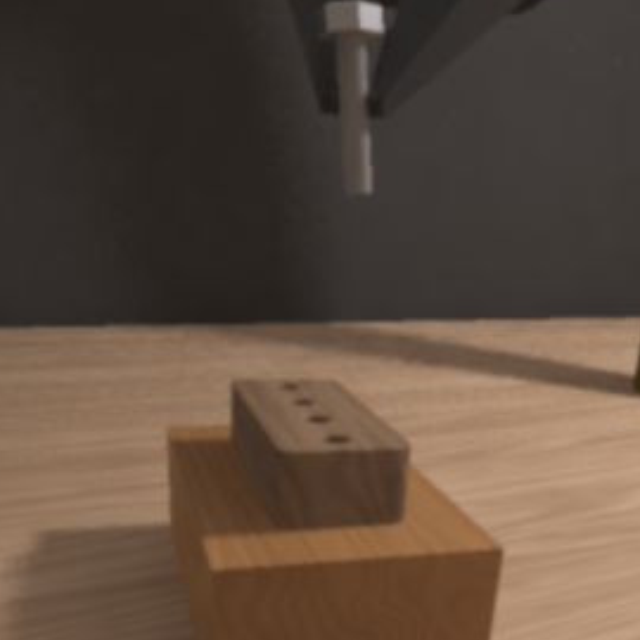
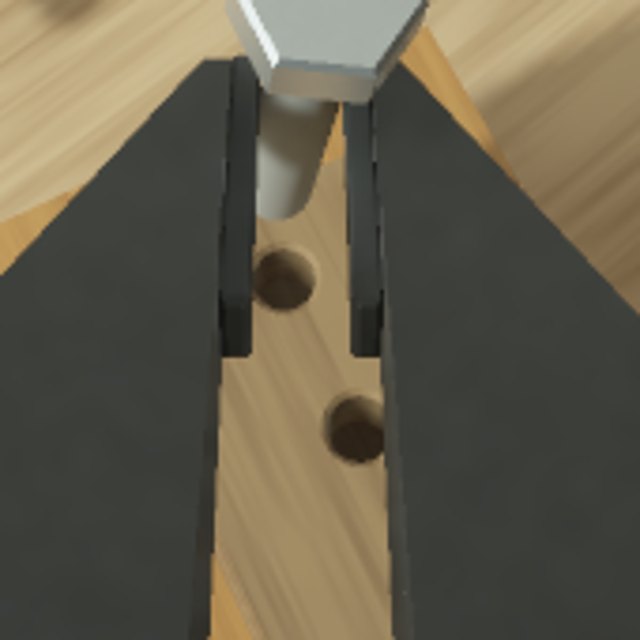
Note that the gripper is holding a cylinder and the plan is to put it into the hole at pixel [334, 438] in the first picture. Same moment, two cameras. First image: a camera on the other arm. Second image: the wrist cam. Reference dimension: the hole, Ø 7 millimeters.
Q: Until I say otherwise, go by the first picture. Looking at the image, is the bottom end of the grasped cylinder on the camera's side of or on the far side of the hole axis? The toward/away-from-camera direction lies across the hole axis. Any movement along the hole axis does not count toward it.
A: far side
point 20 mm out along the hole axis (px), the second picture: (283, 211)
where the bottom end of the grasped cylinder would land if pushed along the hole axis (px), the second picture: (280, 382)
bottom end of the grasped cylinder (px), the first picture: (357, 193)

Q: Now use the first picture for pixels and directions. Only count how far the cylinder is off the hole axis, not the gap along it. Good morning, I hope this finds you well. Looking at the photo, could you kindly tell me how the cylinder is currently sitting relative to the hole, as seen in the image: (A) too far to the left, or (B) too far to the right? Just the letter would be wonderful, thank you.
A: B

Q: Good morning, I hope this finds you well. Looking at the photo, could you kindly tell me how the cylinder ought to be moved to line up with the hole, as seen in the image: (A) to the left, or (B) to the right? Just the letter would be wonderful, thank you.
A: A
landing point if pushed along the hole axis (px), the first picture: (344, 426)
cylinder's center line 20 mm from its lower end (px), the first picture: (353, 95)
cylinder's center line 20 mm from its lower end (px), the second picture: (303, 86)
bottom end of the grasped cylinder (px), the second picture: (275, 184)
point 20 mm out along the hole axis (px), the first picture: (338, 357)
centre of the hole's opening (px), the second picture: (284, 277)
